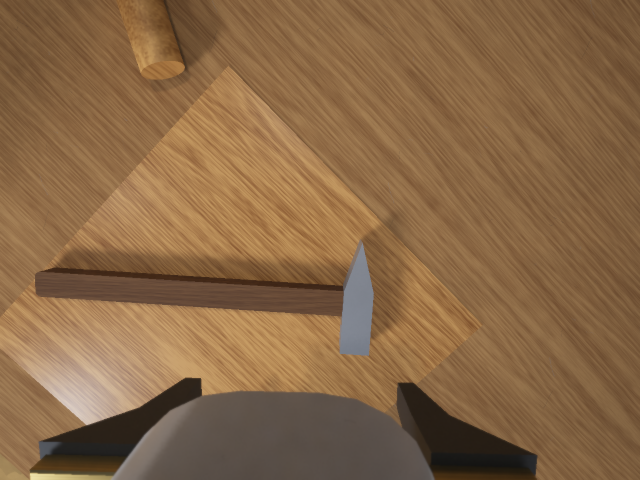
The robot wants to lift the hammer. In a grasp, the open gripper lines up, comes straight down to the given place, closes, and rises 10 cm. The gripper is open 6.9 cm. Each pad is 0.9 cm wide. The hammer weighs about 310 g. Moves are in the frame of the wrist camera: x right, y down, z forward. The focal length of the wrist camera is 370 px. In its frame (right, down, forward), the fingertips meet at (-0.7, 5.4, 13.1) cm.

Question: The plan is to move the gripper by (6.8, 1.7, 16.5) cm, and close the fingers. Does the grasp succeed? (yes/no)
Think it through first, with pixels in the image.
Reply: Open fingertips: (352, 327) and (438, 329)
Their height above the table: 0.6 cm
Way in: a finger hits the hammer at (353, 339).
Answer: no

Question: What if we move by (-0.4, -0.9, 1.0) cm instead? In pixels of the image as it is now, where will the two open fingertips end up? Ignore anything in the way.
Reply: (198, 355) and (379, 359)

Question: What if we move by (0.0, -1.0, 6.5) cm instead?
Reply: (240, 321) and (371, 323)
